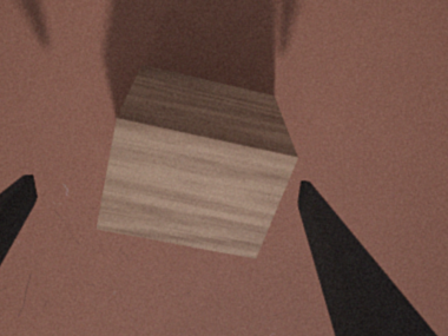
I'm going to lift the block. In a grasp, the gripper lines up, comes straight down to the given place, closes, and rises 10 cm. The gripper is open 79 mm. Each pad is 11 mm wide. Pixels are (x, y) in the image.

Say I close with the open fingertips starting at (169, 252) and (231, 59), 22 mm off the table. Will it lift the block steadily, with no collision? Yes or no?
Yes
